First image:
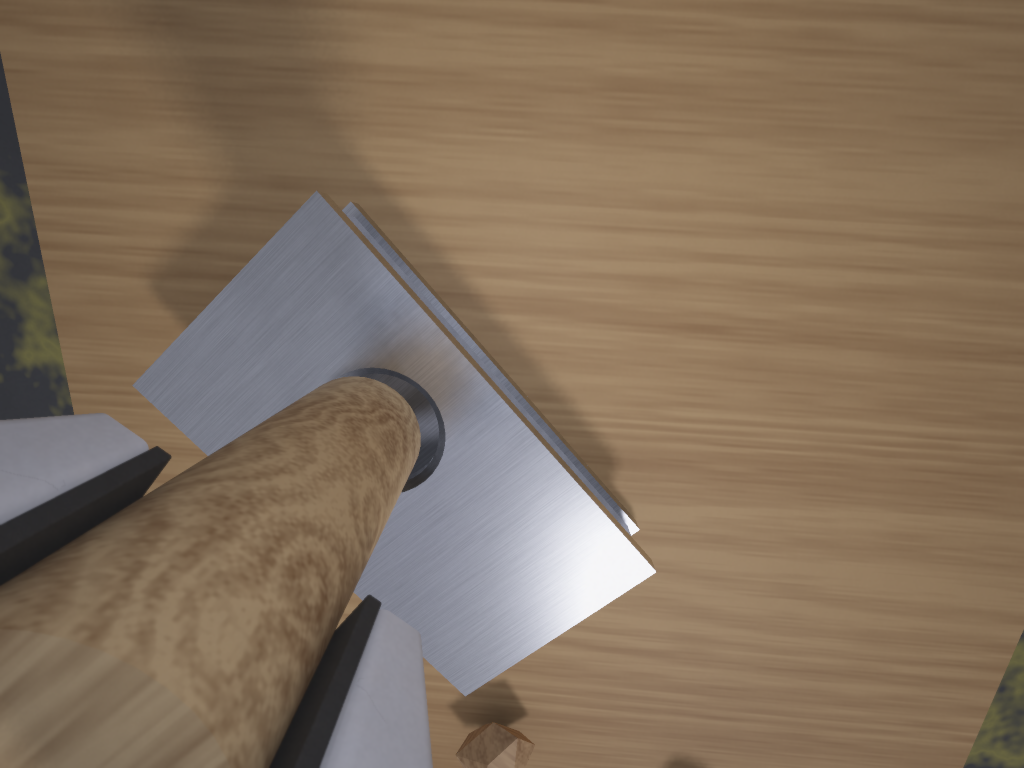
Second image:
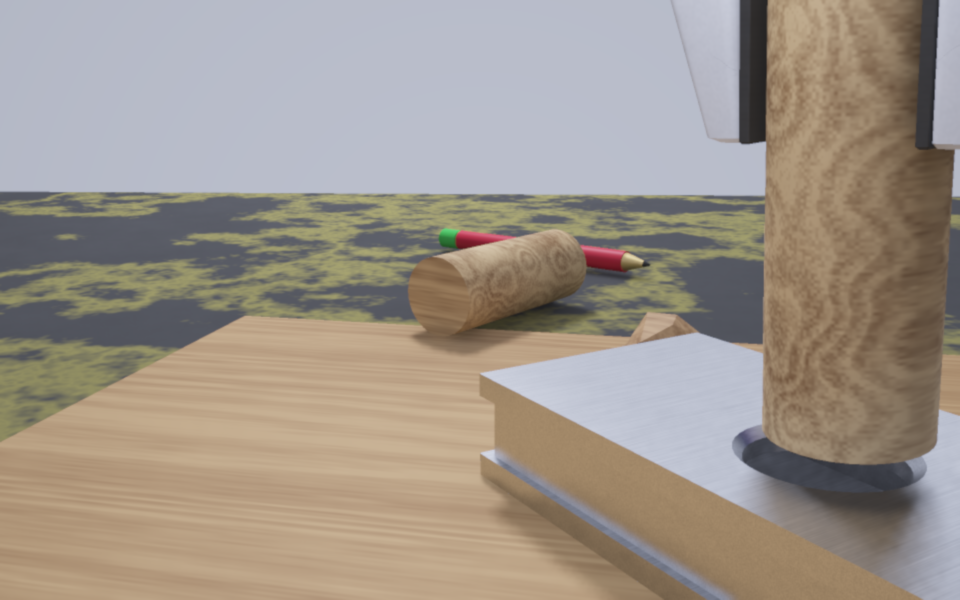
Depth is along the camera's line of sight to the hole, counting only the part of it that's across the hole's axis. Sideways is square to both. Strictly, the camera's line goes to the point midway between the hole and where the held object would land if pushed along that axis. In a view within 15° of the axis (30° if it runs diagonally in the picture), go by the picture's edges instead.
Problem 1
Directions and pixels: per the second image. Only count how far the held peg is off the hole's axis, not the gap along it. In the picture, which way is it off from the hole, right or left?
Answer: right

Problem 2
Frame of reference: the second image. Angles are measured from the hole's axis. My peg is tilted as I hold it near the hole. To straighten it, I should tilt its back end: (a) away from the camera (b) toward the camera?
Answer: a

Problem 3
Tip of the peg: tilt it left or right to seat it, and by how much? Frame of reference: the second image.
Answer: Left by 3°

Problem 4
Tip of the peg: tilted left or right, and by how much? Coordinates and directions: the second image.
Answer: Right by 3°

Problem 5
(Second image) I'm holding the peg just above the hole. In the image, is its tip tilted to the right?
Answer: Yes
